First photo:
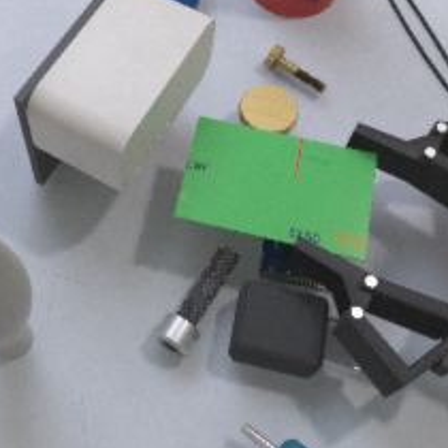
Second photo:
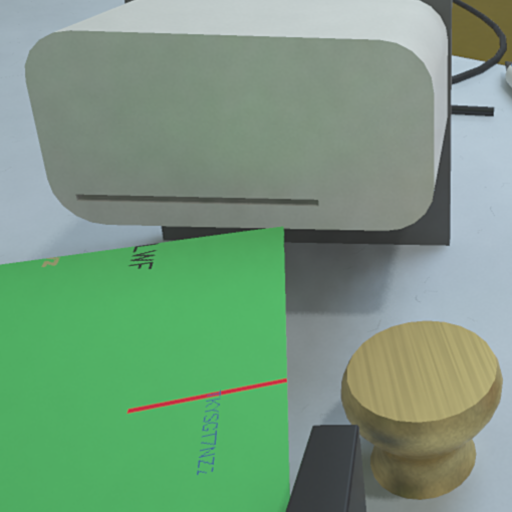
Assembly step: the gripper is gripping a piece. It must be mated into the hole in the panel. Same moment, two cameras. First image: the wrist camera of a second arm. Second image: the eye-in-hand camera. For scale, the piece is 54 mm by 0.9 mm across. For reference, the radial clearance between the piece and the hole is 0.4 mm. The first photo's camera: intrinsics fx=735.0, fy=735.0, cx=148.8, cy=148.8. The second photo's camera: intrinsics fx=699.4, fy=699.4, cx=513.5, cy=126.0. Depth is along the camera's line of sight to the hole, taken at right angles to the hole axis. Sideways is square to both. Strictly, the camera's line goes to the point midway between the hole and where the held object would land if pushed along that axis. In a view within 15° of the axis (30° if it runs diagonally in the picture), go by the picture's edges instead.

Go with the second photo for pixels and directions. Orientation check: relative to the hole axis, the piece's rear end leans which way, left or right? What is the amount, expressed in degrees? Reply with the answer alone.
12° right
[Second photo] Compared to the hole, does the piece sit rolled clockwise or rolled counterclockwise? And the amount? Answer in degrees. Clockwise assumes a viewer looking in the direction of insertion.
2° counterclockwise
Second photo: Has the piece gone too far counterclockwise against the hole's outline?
Yes
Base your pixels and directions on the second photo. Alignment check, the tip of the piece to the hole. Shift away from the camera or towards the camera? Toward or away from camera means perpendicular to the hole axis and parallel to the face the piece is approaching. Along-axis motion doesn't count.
Towards
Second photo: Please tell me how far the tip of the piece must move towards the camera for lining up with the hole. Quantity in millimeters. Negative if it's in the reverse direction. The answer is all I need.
+3.4
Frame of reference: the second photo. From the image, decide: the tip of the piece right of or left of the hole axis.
Left
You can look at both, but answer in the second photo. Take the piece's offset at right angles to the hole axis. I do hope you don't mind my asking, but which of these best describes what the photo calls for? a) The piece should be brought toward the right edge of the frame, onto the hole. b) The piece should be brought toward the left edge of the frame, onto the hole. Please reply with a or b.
a
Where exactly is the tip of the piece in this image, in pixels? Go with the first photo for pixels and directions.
(186, 164)
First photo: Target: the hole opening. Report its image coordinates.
(157, 140)
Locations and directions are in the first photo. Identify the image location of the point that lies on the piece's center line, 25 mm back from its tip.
(239, 176)
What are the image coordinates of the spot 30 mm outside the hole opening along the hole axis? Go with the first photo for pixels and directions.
(213, 168)
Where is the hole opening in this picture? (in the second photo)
(198, 200)
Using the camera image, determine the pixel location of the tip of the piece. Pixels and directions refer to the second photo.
(146, 246)
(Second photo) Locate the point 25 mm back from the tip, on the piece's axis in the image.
(123, 317)
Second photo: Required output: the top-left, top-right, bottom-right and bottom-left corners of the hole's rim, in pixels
(78, 194), (315, 199), (316, 206), (79, 201)
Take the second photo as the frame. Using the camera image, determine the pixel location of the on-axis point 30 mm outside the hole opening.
(135, 272)
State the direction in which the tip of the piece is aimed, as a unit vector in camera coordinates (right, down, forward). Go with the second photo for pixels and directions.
[-0.30, -0.35, 0.89]
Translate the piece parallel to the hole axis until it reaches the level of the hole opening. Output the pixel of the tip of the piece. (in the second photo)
(183, 205)
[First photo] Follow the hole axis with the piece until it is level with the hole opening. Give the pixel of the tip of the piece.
(153, 147)
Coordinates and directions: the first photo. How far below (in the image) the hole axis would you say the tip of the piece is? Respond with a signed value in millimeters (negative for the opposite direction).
+3.8
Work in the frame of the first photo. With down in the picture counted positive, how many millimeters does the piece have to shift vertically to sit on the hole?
-3.8 mm
